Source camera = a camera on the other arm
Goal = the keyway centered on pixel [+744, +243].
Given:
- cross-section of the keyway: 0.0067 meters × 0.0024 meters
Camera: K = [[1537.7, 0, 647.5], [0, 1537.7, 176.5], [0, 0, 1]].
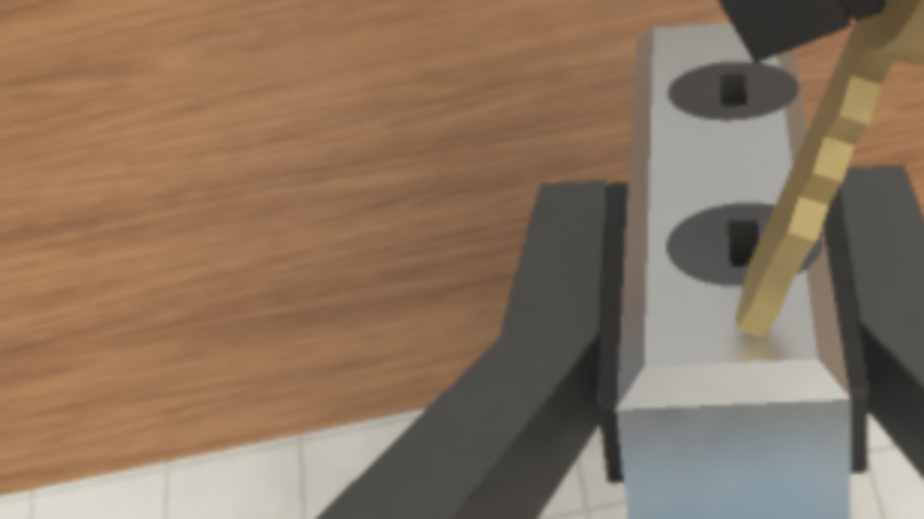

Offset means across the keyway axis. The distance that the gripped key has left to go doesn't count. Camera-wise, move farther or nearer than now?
Farther
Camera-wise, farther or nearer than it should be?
Nearer
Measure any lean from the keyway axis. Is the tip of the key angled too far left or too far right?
Too far left
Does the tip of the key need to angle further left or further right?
Further right
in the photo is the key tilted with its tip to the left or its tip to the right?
left
